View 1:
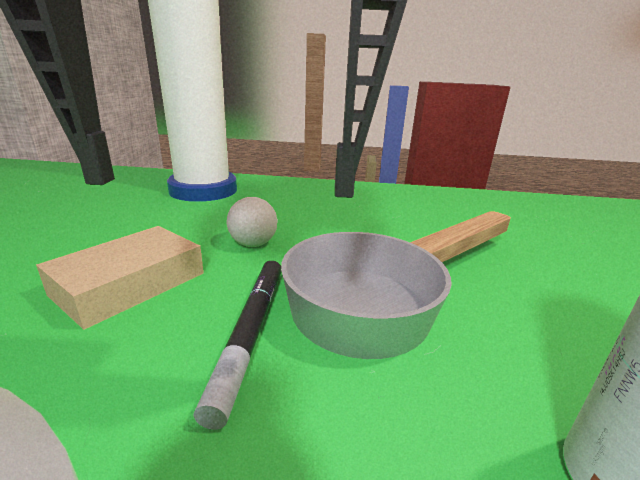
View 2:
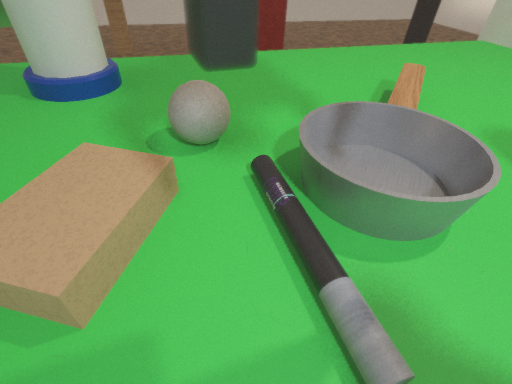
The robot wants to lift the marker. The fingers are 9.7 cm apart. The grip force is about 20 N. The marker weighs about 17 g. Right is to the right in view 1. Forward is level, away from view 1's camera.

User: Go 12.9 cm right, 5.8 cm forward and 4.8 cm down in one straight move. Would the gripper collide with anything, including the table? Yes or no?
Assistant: No
